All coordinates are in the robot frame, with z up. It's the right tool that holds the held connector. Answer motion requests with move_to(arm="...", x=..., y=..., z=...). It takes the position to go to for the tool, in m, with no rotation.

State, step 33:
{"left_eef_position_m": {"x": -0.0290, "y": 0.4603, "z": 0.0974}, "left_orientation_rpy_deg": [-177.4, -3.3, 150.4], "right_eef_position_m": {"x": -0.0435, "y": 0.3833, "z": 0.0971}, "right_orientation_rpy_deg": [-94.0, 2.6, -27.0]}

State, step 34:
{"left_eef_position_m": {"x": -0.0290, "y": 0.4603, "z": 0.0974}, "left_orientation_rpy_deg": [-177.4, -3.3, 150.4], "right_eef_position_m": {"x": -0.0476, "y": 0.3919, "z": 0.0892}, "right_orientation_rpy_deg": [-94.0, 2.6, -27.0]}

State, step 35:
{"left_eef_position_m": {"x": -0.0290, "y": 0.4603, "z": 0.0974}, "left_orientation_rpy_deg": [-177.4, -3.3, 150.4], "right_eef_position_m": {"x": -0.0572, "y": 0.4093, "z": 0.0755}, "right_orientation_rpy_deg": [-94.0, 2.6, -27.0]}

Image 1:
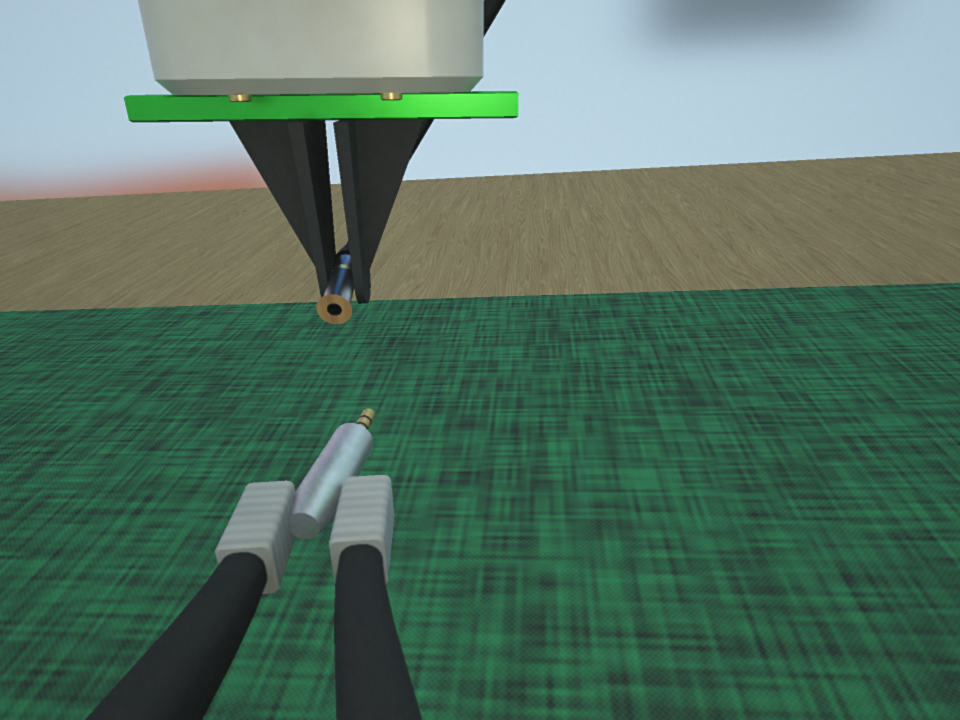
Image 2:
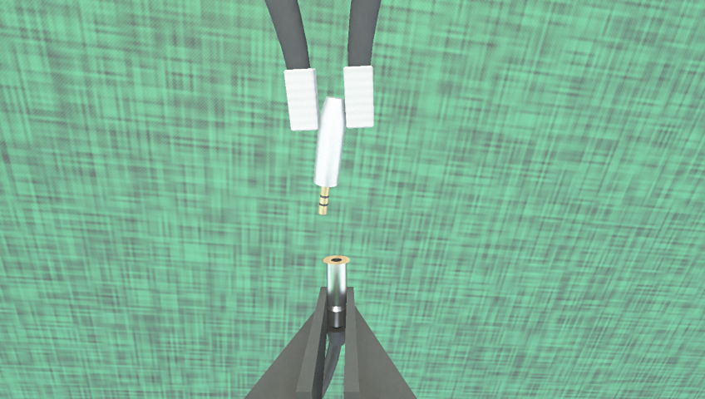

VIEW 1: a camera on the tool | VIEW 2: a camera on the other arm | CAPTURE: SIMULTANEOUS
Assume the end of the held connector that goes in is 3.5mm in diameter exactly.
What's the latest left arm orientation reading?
[-177.4, -3.3, 150.4]
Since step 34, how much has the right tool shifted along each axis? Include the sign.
{"x": -0.0096, "y": 0.0174, "z": -0.0137}
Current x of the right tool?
-0.0572
